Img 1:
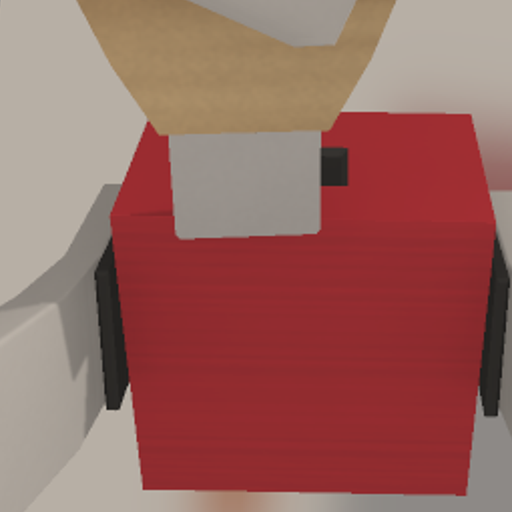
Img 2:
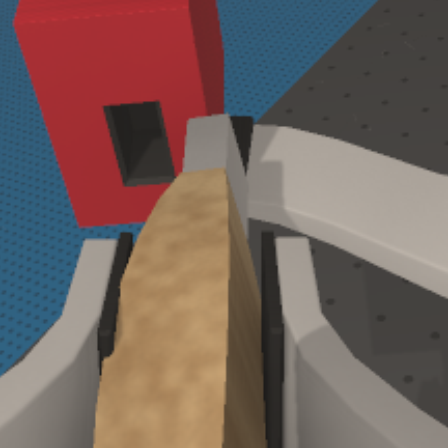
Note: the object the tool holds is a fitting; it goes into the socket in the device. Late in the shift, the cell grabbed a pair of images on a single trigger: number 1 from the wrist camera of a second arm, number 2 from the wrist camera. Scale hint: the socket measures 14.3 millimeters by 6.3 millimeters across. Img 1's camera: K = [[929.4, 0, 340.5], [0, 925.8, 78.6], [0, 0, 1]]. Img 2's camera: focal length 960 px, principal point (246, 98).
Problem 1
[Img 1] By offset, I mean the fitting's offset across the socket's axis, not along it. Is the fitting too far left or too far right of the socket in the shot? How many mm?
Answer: Left, 2.9 mm

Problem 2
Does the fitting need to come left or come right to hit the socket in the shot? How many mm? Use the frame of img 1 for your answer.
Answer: Right, 2.9 mm

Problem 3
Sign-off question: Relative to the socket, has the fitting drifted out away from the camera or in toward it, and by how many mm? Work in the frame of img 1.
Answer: In toward the camera, 10.5 mm

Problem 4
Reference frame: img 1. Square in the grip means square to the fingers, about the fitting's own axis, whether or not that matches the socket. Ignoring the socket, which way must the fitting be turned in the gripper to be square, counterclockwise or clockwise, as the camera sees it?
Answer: It must be turned clockwise in the gripper.

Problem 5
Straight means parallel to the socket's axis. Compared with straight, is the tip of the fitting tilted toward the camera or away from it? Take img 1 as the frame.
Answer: The tip is tilted 2.2° toward the camera.

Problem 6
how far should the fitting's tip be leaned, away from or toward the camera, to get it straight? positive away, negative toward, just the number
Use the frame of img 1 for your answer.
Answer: +2.2°

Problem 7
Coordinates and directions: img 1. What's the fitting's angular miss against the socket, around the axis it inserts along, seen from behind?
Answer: 5.5 degrees counterclockwise
